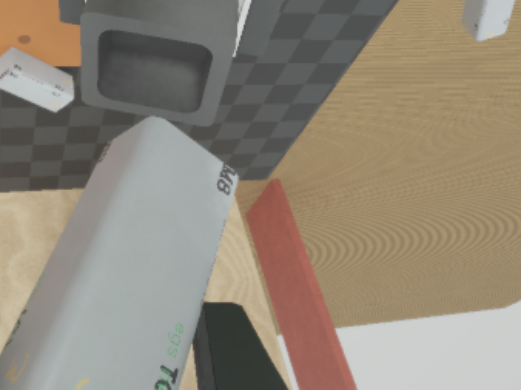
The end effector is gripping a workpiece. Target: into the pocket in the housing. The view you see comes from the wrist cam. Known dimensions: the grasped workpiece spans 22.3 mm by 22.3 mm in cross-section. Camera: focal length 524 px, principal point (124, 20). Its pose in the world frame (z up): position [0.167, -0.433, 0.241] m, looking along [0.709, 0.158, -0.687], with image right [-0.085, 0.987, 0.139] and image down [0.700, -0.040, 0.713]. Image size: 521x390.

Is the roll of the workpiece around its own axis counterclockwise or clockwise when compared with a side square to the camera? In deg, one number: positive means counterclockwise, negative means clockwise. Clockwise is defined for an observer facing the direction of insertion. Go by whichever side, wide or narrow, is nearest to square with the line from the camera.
-24

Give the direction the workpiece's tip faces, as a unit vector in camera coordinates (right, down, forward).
[0.38, -0.64, 0.67]

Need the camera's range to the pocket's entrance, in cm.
11.0 cm

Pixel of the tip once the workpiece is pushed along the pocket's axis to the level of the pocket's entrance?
(176, 111)

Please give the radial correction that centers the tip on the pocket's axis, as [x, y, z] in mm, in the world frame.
[-10.9, -6.7, -2.2]

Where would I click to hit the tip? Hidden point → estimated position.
(169, 161)

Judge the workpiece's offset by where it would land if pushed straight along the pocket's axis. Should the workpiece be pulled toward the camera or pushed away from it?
pulled

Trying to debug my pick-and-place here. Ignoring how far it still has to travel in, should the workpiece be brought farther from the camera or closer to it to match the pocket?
Closer

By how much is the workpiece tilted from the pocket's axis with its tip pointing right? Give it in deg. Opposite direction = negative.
+12

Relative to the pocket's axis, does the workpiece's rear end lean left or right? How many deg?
Left, 12 degrees

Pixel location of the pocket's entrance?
(151, 74)

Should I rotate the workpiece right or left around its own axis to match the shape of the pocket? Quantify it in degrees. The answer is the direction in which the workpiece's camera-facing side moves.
Left, 29 degrees

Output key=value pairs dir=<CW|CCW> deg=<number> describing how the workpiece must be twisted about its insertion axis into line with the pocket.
dir=CCW deg=29

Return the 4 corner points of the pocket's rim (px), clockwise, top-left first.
(98, 26), (215, 46), (198, 115), (97, 97)

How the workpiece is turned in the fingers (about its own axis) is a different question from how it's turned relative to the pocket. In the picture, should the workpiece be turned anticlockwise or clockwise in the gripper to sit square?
anticlockwise

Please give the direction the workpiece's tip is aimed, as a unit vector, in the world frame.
[-0.01, 0.51, -0.86]
